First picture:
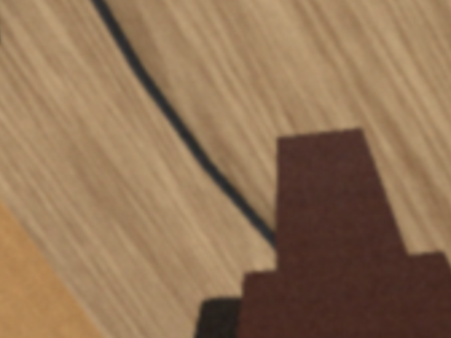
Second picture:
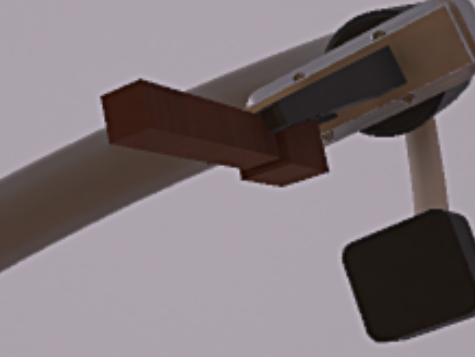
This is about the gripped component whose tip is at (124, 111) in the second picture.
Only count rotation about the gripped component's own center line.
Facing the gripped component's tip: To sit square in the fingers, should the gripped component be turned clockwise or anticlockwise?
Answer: Anticlockwise
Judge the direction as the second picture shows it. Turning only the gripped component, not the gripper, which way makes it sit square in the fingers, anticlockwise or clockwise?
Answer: Anticlockwise
